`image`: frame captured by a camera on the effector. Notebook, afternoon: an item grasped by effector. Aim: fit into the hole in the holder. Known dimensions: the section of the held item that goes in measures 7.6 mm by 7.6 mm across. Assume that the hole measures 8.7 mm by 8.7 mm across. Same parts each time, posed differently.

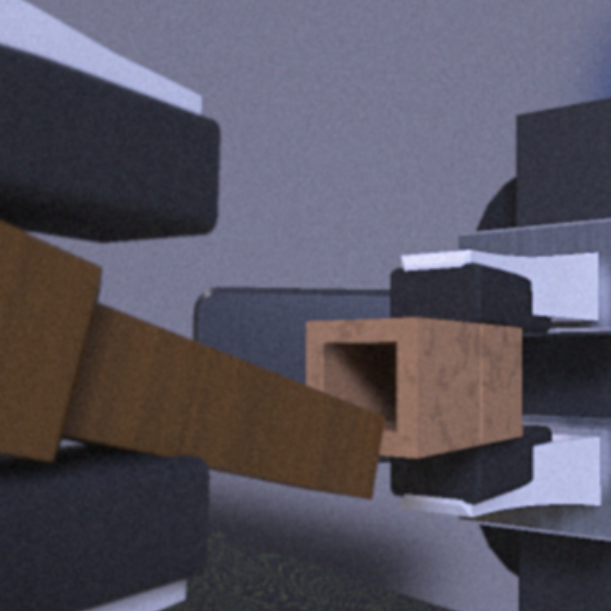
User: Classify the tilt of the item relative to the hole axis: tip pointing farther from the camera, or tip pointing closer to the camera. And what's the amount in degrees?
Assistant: farther, 3°

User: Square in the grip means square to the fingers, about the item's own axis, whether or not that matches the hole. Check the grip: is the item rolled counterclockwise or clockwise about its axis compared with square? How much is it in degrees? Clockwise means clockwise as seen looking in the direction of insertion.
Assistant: 0°

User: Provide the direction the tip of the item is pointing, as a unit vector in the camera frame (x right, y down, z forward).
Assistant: [0.51, 0.29, 0.81]

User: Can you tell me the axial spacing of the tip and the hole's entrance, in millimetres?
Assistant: 3.1 mm

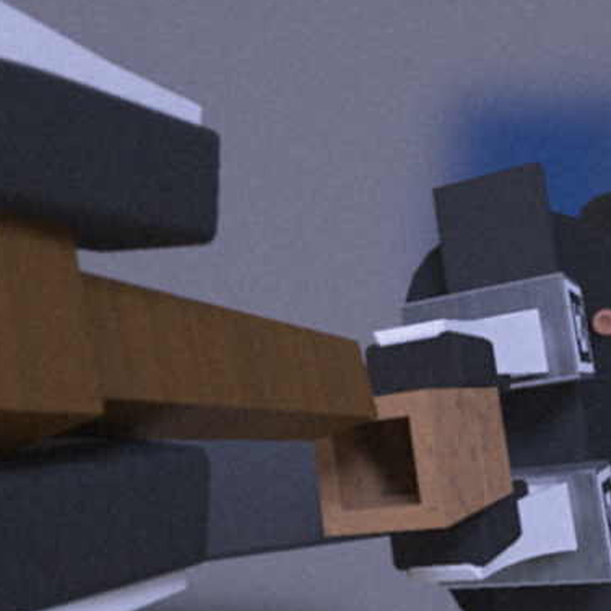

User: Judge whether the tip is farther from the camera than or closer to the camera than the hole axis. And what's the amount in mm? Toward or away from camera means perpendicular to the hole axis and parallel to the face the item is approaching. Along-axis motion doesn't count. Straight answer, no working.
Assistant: farther, 1.4 mm

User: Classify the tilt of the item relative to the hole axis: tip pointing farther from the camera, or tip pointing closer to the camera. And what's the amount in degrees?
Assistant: closer, 3°

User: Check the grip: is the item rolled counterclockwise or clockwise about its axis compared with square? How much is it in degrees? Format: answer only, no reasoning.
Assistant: counterclockwise, 21°

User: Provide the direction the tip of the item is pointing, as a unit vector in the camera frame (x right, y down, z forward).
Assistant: [0.47, 0.13, 0.87]

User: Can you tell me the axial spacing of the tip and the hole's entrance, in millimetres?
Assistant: 3.9 mm

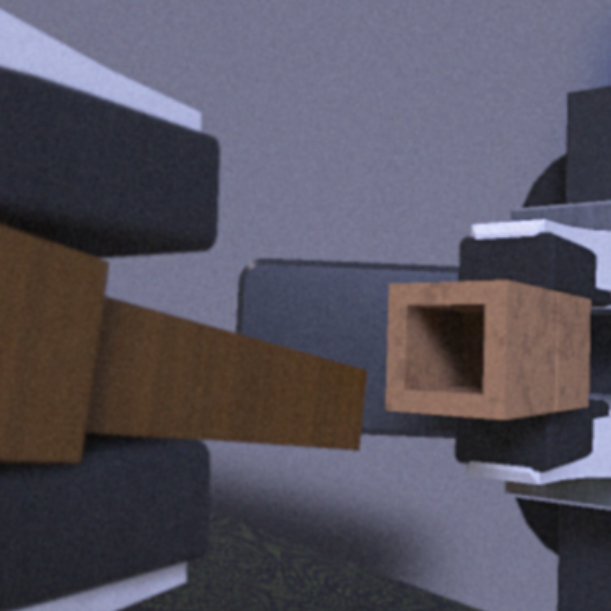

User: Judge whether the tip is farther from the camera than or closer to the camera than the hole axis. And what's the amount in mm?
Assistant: farther, 8.8 mm

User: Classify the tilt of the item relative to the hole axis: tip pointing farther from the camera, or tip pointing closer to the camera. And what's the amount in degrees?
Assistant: farther, 7°

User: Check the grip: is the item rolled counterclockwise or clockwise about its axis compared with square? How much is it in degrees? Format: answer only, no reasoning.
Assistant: 0°

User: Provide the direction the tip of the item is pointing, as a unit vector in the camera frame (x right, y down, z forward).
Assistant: [0.44, 0.17, 0.88]

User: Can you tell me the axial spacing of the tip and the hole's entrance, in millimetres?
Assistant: 7.4 mm

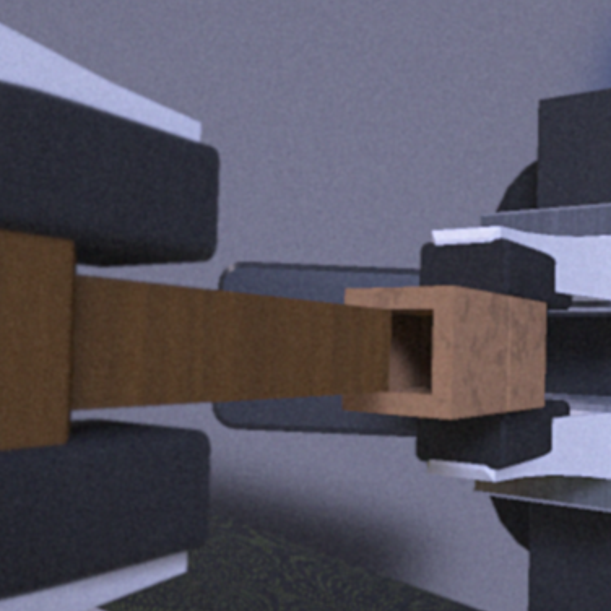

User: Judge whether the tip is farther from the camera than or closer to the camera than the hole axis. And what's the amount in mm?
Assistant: 0.0 mm

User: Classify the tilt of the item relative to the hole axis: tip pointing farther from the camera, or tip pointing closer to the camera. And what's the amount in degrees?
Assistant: 0°

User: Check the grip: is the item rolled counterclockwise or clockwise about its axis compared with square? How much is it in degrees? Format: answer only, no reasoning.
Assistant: 0°

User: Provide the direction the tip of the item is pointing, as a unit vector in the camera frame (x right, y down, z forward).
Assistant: [0.55, 0.03, 0.84]

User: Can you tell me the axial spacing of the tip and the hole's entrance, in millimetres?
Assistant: 7.3 mm

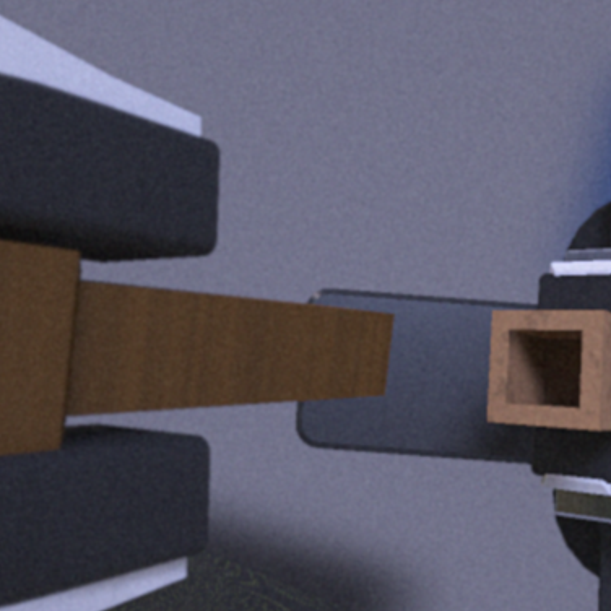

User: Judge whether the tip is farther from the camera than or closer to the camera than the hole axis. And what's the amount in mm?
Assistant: farther, 10.1 mm

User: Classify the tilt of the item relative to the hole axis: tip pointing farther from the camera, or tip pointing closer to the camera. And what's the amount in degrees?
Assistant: 0°

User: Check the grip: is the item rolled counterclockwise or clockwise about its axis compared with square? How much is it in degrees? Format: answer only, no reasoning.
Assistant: clockwise, 6°

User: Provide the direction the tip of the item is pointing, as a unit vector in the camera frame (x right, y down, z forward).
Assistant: [0.55, 0.03, 0.84]

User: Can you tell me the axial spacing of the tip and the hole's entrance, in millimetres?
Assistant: 23.2 mm
